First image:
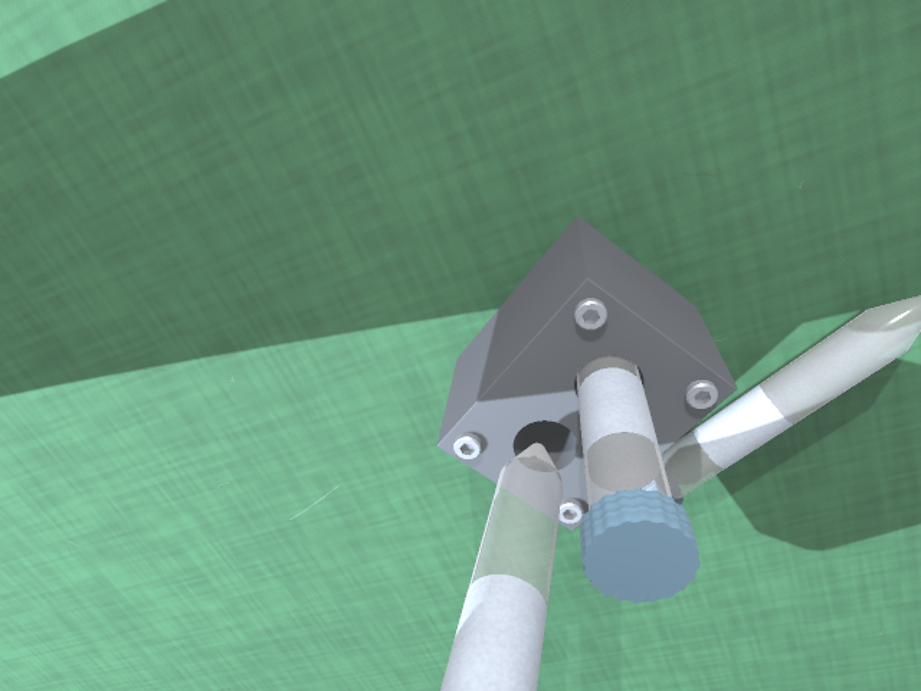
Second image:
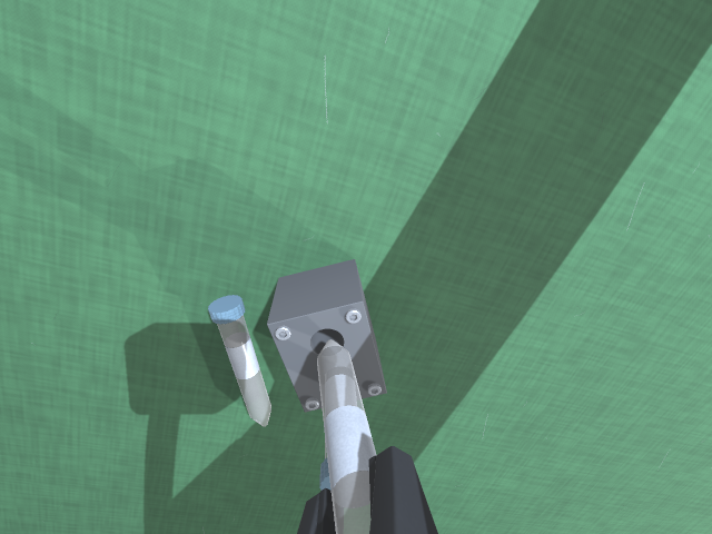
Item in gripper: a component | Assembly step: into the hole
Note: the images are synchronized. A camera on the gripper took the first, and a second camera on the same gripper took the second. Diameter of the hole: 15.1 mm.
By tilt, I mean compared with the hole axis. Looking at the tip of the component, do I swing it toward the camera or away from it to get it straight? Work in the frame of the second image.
Toward
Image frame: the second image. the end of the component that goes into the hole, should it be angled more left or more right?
right
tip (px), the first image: (537, 449)
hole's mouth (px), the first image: (545, 447)
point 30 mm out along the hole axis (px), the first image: (546, 542)
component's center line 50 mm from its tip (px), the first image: (501, 628)
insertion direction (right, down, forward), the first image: [0.10, -0.48, 0.87]
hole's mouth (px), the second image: (327, 342)
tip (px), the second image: (330, 342)
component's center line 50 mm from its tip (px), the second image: (347, 435)
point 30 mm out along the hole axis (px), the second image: (327, 394)
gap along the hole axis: 1.6 mm
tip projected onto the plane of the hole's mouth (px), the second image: (330, 340)
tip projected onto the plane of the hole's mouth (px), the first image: (537, 444)
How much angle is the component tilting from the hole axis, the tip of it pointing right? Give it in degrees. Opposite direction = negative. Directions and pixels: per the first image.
6
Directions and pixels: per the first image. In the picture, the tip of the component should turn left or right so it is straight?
left
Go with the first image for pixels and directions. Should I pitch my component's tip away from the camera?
No.
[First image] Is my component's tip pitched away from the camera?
Yes.
